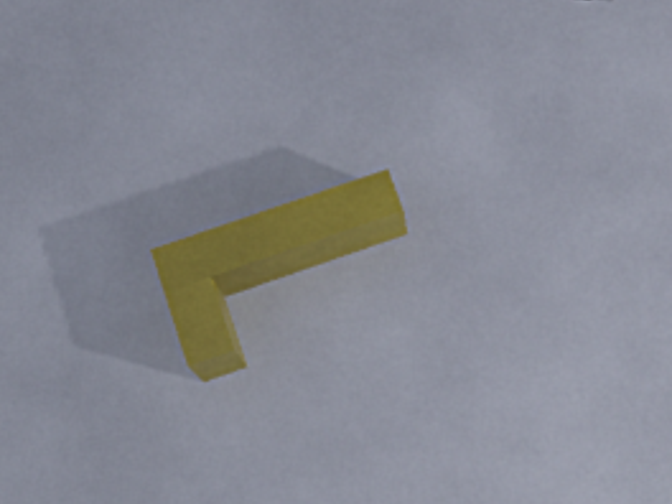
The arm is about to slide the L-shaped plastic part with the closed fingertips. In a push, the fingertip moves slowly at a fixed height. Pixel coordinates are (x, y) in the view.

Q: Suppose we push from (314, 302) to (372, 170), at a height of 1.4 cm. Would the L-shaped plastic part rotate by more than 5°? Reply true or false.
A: true
